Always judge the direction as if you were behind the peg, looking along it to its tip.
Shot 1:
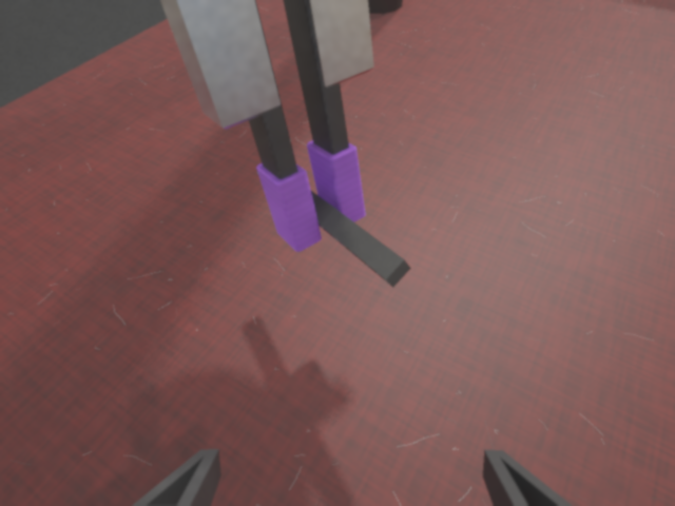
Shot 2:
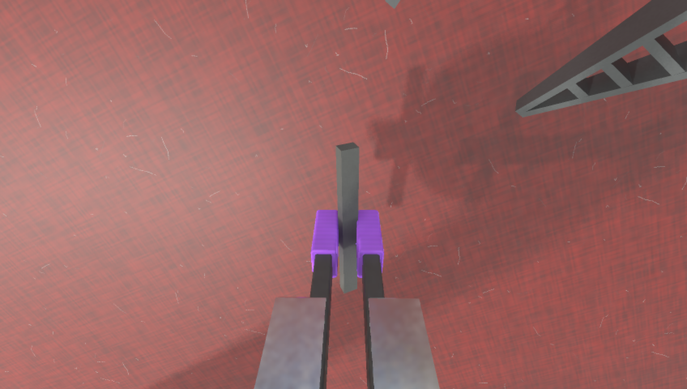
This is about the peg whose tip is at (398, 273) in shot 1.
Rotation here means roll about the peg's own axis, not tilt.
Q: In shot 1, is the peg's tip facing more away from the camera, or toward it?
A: Toward

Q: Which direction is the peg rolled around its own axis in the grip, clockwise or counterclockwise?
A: Clockwise
